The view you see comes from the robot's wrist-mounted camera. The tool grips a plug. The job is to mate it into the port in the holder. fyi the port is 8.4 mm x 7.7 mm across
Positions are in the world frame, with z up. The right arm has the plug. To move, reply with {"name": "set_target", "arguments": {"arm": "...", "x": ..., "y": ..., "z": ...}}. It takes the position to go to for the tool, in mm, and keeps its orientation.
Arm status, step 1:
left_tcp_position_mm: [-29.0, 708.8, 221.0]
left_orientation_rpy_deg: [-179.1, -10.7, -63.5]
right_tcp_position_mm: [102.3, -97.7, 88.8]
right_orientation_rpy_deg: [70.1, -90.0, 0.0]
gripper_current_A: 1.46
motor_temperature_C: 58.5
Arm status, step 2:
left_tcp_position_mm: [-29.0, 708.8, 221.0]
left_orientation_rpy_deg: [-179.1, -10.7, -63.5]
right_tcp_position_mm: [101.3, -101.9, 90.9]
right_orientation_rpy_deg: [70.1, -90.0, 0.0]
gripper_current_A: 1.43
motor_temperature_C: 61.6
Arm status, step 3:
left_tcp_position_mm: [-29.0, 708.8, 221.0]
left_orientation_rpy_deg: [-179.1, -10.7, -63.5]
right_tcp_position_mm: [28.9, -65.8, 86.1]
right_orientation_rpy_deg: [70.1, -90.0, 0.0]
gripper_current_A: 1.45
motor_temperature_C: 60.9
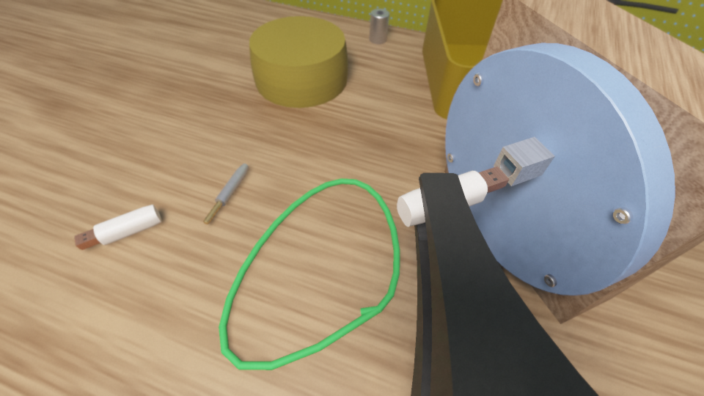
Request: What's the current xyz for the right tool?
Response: [28.9, -65.8, 86.1]

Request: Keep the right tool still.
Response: {"name": "set_target", "arguments": {"arm": "right", "x": 28.9, "y": -65.8, "z": 86.1}}

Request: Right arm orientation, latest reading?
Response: [70.1, -90.0, 0.0]
